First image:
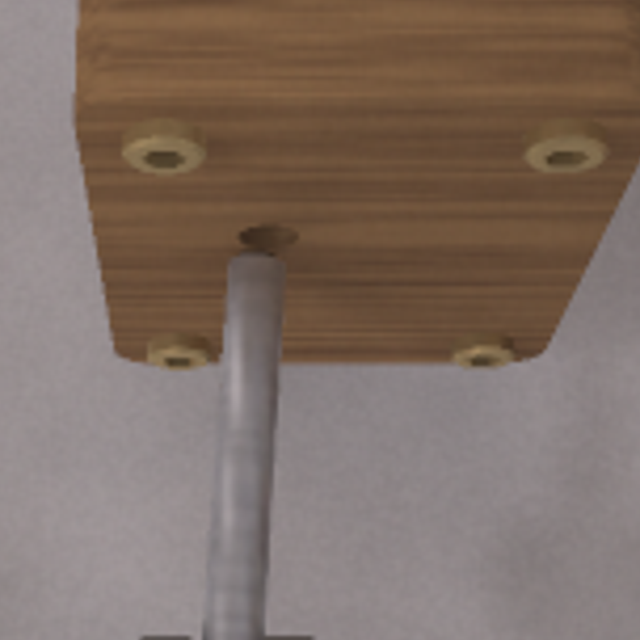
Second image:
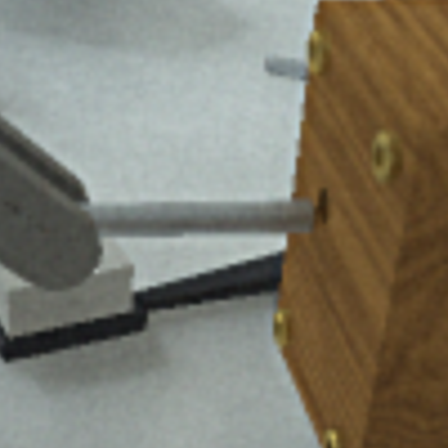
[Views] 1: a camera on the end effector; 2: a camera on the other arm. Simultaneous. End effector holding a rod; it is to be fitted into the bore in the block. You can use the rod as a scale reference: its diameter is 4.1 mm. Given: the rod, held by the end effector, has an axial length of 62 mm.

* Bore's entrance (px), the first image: (268, 237)
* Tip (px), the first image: (257, 257)
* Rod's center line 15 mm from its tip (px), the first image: (244, 461)
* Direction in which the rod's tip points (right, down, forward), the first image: [0.06, -0.92, 0.38]
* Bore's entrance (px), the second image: (323, 206)
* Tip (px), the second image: (313, 216)
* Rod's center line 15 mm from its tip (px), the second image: (192, 218)
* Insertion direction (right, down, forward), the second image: [0.98, -0.08, 0.20]
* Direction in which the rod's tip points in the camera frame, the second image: [0.99, -0.04, 0.15]
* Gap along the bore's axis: 1 mm
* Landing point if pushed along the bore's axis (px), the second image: (320, 216)
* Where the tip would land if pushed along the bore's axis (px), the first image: (257, 246)
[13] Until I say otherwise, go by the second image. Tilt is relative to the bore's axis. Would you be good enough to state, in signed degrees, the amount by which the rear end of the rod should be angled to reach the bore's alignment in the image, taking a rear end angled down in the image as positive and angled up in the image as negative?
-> +2.2°
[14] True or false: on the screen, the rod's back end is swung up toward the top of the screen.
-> True
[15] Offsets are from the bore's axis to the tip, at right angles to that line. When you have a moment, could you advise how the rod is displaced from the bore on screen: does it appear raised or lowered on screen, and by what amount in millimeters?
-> Lowered, 1 mm
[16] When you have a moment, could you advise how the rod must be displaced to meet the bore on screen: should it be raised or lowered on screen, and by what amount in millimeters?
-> Raised, 1 mm
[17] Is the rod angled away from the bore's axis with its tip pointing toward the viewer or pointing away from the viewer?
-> Toward
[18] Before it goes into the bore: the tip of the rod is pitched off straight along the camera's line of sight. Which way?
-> Toward the lens
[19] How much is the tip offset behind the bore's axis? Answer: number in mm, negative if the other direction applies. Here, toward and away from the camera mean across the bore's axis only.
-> 2
